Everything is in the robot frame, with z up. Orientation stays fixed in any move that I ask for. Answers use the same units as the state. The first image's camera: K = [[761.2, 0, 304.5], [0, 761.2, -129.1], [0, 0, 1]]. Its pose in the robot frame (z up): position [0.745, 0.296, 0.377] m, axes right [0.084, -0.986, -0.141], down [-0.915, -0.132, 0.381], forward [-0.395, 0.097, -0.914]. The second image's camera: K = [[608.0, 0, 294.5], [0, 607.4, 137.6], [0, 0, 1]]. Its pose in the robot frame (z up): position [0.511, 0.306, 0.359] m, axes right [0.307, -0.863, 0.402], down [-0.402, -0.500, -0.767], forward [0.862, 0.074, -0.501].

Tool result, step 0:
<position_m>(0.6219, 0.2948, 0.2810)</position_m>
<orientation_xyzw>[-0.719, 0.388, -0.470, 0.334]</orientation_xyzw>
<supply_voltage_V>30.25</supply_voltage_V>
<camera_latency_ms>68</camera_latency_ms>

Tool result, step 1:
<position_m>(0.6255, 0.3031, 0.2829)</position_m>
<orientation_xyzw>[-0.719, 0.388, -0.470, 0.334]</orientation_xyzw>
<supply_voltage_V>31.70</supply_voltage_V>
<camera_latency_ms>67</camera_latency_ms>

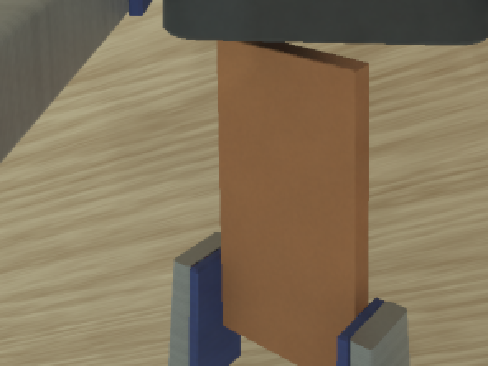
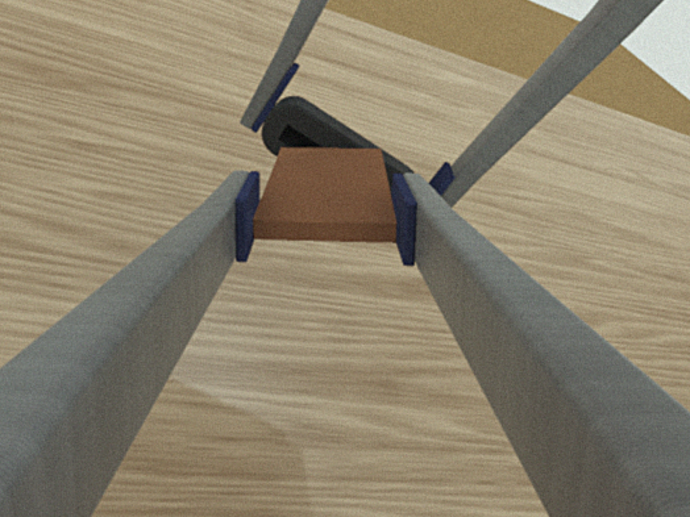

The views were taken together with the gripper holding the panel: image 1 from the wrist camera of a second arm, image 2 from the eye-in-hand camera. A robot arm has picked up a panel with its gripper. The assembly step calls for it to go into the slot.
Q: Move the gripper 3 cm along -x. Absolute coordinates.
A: (0.5955, 0.3031, 0.2829)

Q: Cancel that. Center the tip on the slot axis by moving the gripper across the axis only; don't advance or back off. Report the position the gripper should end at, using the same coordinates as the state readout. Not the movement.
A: (0.6246, 0.3037, 0.2806)
